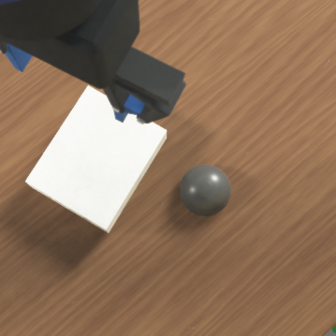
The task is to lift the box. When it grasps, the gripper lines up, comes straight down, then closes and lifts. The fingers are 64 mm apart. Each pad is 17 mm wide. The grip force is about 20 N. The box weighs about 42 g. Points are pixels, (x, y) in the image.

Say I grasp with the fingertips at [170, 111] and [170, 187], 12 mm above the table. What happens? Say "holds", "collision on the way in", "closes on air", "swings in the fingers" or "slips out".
slips out
